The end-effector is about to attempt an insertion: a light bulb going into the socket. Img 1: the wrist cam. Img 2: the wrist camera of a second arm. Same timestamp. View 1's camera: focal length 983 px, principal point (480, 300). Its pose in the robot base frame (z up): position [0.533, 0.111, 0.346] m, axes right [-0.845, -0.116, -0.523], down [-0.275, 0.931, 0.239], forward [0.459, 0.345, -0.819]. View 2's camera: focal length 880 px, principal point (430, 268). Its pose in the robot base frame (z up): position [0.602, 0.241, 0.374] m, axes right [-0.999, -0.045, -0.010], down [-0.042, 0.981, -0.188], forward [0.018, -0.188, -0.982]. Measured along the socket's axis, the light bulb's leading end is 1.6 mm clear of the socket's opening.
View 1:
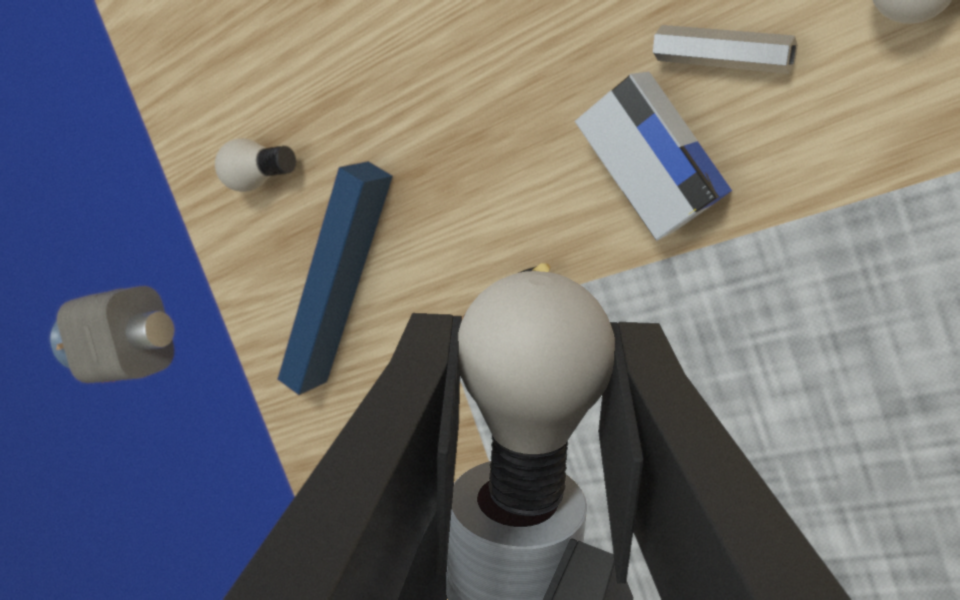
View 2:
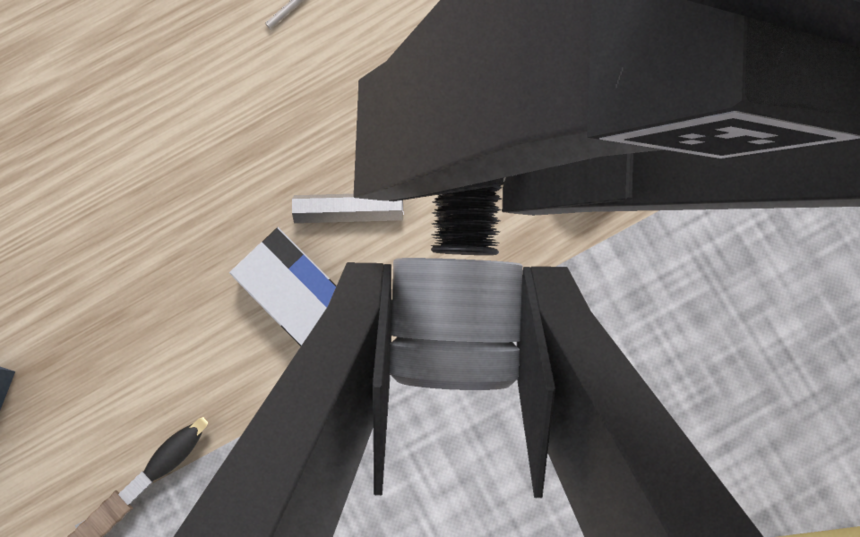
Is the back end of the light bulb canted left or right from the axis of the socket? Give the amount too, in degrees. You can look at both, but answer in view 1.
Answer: 0°

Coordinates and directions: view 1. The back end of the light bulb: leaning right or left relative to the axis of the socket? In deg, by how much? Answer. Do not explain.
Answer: 0°

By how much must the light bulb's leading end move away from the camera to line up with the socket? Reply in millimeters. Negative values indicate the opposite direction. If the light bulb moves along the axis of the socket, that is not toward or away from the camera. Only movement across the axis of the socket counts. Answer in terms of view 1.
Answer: -0.2

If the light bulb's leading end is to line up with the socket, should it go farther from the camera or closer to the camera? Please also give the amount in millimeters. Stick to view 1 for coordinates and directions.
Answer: 0.2 mm closer

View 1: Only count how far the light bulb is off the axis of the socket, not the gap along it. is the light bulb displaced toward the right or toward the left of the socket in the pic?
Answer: toward the right

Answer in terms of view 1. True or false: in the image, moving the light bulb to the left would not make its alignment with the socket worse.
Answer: True
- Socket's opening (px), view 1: (517, 499)
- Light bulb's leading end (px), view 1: (526, 492)
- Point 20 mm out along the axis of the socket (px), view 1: (523, 409)
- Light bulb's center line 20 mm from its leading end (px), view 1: (532, 401)
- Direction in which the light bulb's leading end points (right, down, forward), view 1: [-0.03, 0.88, 0.47]
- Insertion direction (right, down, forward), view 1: [-0.03, 0.88, 0.47]
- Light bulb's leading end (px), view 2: (464, 253)
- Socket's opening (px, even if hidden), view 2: (458, 261)
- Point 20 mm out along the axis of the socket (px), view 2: (462, 160)
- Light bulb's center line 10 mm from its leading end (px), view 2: (466, 203)
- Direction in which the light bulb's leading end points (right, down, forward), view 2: [-0.04, 1.00, -0.03]
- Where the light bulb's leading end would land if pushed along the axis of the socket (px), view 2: (464, 261)
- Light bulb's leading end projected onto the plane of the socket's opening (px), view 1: (525, 499)

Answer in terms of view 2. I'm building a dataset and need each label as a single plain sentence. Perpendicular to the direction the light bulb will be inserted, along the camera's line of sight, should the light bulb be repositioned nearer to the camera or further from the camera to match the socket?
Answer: It should be repositioned nearer to the camera.

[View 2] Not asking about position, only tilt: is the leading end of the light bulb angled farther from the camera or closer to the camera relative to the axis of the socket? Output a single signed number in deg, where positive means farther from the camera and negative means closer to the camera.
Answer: 0
